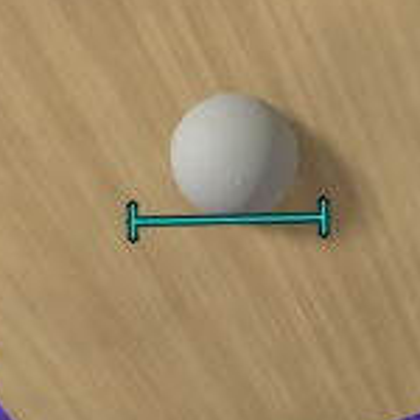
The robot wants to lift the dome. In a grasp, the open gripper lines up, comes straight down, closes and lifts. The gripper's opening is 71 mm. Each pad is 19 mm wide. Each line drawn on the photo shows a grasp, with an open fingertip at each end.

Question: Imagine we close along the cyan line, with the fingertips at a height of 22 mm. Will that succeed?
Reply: No.
